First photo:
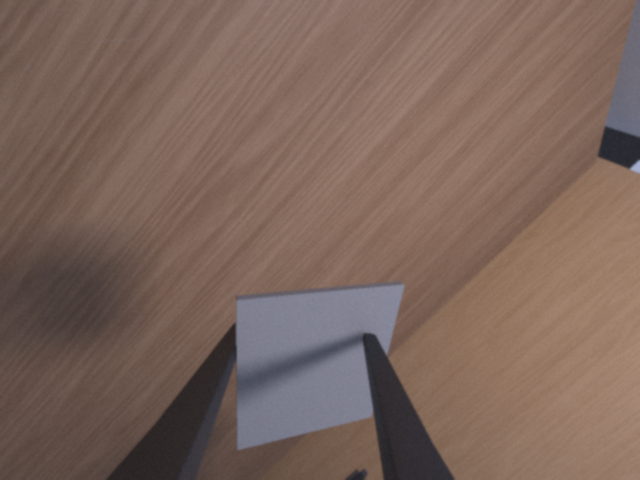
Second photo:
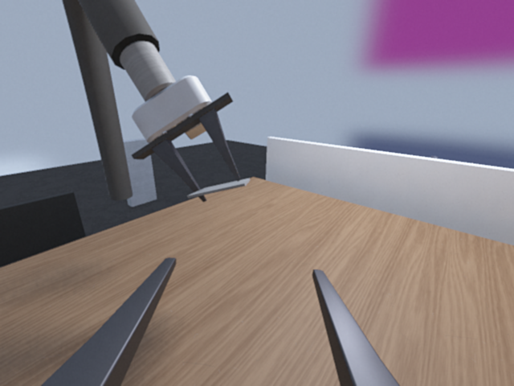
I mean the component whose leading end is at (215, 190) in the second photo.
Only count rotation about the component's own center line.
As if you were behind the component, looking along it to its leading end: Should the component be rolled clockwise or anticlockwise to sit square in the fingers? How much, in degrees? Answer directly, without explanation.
Clockwise, 19°
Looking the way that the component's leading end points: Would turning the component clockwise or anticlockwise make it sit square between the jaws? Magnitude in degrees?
Clockwise, 19°
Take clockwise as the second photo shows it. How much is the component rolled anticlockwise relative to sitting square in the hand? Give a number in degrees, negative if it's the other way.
-19
